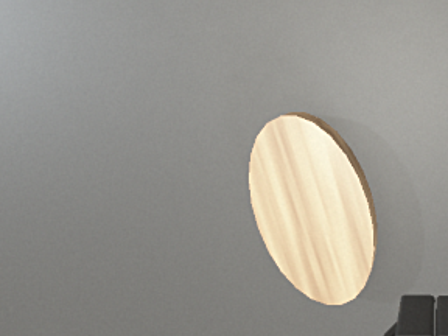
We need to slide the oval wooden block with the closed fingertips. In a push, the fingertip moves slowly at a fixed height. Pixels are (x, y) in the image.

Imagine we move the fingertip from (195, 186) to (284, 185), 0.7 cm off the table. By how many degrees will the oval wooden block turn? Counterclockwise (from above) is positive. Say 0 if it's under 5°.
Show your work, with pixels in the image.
In the image, it goes mostly right.
The center of mass is at (316, 210).
The push's line passes above the center of mass.
Pushing right, above the center of mass, turns it clockwise.
Answer: -12
